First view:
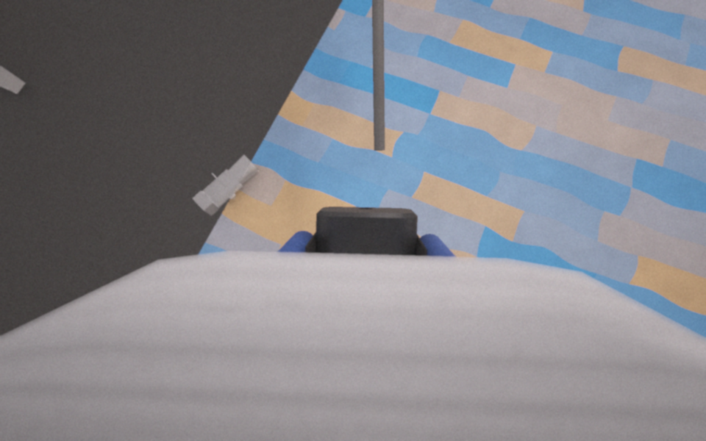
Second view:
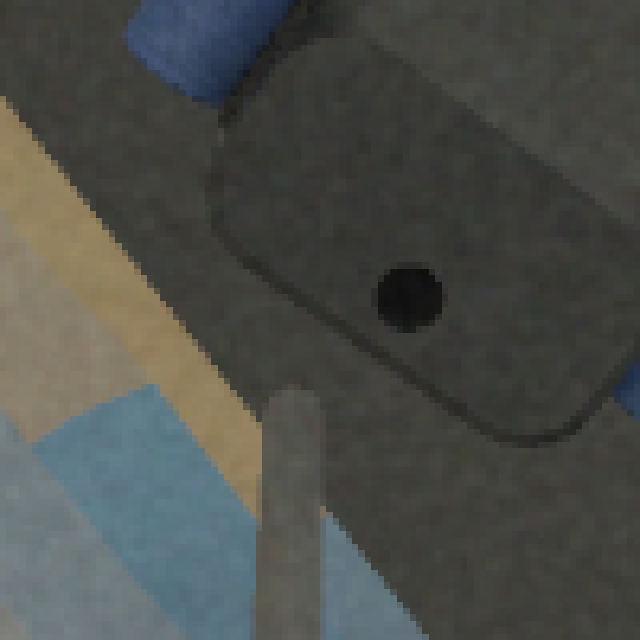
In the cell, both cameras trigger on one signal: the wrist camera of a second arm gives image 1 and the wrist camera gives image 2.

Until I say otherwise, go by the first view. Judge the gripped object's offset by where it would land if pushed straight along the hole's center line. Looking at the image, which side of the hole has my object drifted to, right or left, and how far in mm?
Right, 5 mm
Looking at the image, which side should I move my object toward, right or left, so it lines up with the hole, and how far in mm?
Left, 5 mm
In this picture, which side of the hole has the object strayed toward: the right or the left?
It has strayed toward the right.
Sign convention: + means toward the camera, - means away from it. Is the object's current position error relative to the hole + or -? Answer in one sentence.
The error is -.
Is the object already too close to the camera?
No
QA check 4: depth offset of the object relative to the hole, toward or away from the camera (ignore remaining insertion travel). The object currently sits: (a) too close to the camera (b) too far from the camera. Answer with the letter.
b
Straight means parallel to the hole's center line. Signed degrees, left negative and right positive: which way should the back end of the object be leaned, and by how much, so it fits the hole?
+2°
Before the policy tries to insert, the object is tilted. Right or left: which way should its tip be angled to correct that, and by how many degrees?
Left, 2 degrees
